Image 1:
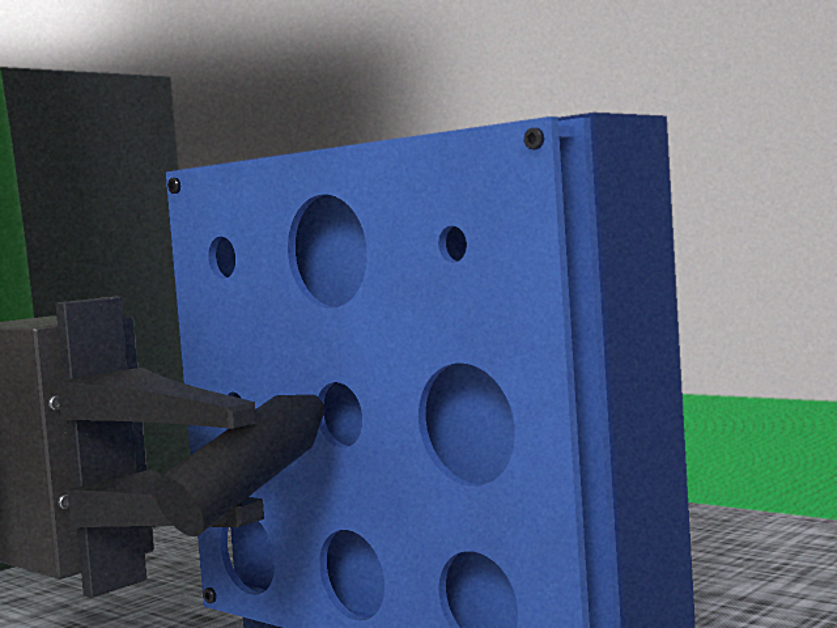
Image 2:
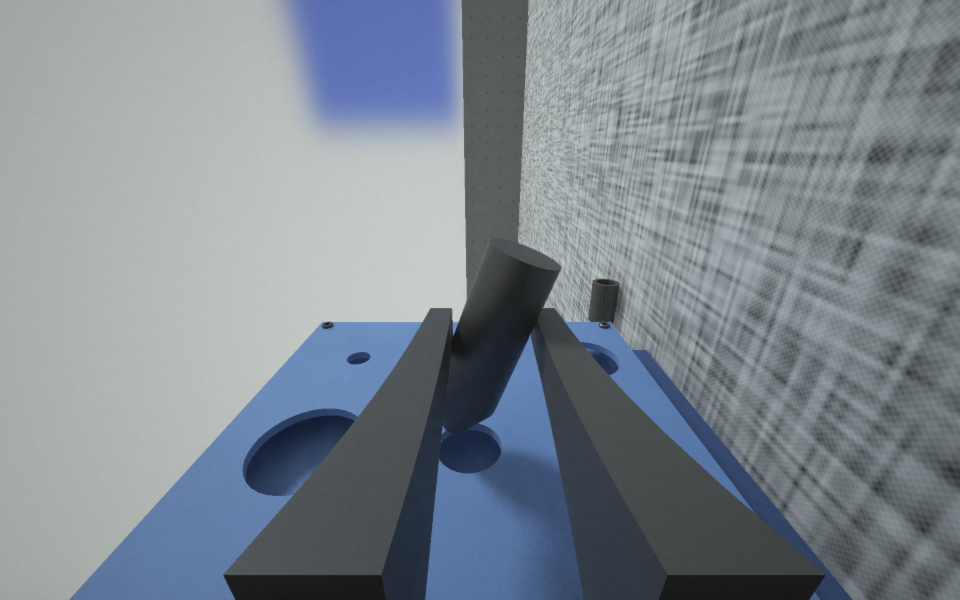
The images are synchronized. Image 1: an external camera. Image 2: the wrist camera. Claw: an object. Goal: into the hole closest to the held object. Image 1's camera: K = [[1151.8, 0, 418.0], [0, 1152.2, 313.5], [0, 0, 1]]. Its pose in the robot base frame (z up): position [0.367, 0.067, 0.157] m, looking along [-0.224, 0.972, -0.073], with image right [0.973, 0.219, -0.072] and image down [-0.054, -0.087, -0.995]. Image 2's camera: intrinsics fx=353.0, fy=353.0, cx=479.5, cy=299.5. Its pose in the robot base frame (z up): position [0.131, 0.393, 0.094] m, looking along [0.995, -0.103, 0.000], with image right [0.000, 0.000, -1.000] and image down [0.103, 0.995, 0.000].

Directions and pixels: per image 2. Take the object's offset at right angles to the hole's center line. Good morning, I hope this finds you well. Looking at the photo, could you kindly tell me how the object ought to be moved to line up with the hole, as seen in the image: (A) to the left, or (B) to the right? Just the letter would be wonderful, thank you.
B

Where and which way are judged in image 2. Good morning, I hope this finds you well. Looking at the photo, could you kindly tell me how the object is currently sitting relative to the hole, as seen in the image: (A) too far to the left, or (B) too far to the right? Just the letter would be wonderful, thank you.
A

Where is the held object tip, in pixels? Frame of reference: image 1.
(315, 404)

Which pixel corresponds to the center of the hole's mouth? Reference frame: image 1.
(338, 415)

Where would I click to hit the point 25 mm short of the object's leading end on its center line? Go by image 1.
(263, 443)

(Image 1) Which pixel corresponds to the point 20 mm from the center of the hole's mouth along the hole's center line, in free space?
(293, 425)

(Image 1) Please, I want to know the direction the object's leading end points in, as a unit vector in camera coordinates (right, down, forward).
[0.59, -0.43, 0.68]

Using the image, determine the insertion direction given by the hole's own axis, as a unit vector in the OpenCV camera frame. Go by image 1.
[0.66, -0.10, 0.74]

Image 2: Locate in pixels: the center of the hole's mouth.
(469, 445)

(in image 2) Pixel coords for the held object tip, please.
(453, 424)

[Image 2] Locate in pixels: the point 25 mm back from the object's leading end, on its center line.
(479, 363)

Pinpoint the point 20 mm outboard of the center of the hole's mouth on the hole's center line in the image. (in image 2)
(468, 397)

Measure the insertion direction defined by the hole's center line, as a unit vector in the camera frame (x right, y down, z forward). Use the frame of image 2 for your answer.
[0.00, 0.92, 0.39]

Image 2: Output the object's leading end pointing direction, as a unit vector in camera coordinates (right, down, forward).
[-0.34, 0.87, 0.36]

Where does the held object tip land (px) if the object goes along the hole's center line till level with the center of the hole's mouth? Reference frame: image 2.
(454, 446)

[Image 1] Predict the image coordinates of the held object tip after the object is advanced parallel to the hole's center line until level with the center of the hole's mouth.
(336, 400)
